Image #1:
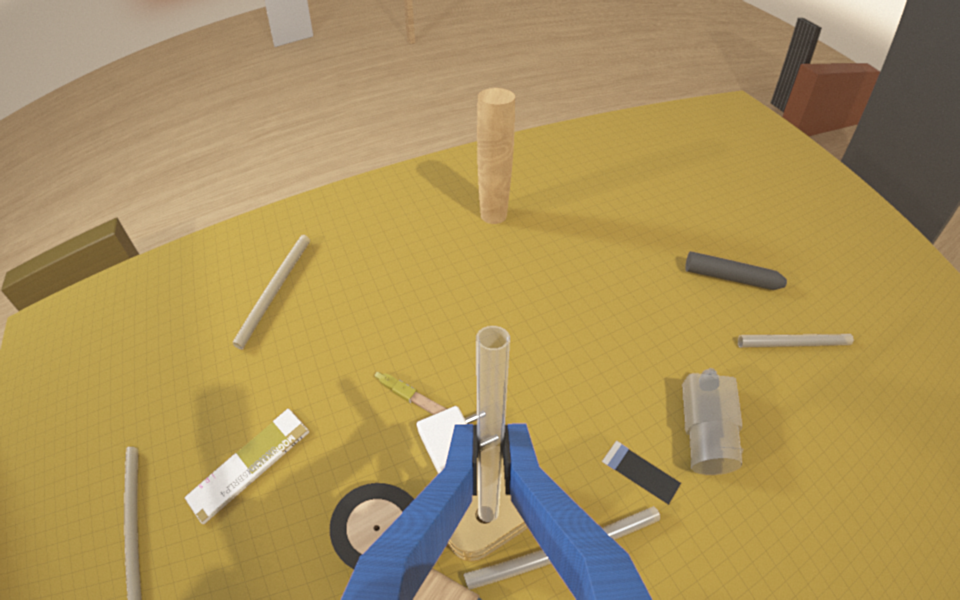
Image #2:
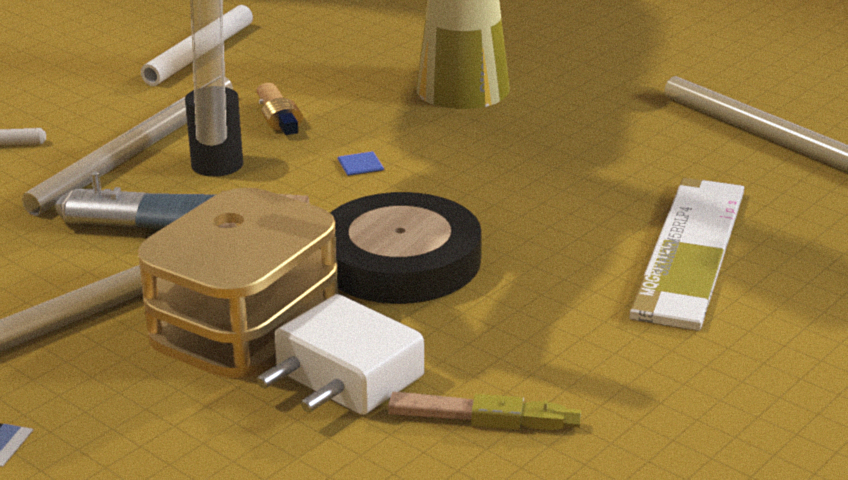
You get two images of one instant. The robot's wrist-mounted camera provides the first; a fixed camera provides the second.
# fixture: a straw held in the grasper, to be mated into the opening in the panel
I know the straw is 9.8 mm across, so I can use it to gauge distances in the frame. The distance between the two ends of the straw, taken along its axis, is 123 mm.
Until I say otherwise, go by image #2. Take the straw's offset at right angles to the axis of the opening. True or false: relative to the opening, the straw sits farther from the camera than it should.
True
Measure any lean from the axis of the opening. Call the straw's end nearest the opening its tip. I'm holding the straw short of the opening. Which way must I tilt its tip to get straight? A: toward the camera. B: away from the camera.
A
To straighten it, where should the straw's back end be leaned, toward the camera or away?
It should be leaned away from the camera.
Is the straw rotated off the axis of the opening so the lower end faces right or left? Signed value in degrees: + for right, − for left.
-2
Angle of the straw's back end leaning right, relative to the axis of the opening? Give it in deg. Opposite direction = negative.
2
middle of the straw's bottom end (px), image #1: [488, 512]
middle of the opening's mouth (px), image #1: [484, 514]
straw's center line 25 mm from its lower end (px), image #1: [489, 490]
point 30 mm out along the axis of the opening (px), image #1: [485, 499]
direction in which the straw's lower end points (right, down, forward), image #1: [0.00, 0.75, 0.67]
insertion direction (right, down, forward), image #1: [0.00, 0.63, 0.77]
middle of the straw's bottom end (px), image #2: [211, 136]
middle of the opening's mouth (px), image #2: [228, 220]
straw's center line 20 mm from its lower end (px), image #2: [209, 84]
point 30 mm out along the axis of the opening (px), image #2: [221, 139]
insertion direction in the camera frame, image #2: [0.01, 0.86, 0.51]
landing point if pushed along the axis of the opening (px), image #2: [218, 212]
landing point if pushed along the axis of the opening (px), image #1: [487, 526]
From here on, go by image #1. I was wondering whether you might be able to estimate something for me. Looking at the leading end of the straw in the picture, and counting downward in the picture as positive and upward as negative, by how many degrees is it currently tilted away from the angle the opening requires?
+9°
